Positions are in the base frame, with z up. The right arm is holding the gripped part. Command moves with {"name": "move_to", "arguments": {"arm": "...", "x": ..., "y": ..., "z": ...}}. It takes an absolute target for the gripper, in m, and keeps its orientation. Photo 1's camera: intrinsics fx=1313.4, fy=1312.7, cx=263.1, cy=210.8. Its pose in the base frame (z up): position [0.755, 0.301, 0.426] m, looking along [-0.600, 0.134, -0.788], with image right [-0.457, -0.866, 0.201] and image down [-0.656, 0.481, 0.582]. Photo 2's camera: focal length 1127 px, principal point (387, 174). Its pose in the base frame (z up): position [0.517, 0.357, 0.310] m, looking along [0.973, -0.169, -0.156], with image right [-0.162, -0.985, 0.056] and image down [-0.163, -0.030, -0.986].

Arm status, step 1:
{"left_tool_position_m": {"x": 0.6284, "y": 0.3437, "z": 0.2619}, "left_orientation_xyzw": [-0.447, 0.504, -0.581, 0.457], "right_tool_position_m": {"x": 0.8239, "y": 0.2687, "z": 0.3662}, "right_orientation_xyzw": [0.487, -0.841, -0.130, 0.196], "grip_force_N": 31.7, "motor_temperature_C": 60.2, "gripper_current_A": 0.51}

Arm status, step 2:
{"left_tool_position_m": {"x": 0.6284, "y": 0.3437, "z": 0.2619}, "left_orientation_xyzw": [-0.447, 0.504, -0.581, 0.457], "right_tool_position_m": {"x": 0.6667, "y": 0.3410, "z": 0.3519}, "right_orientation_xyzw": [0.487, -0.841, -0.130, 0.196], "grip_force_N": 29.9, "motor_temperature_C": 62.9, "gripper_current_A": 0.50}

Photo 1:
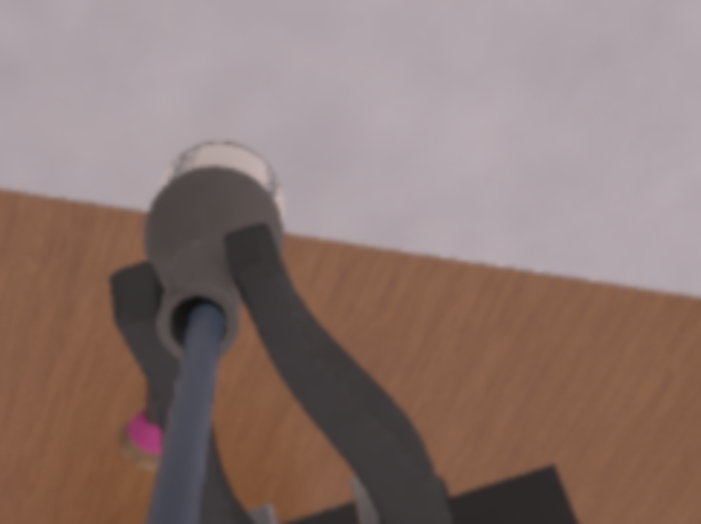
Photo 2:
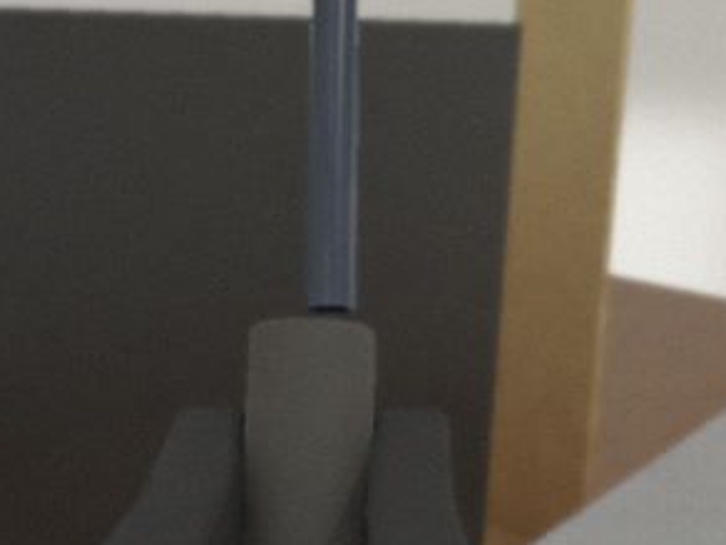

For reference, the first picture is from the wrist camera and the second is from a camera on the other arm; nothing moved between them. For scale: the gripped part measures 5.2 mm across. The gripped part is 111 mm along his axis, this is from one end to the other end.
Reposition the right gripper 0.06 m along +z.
{"name": "move_to", "arguments": {"arm": "right", "x": 0.6667, "y": 0.3410, "z": 0.4119}}
